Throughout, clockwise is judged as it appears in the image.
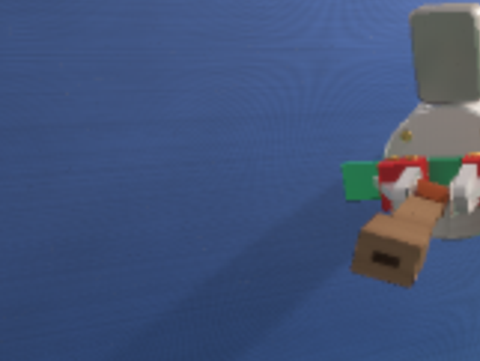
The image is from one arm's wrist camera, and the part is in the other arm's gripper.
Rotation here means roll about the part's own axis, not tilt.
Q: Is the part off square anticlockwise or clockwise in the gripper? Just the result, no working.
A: Clockwise
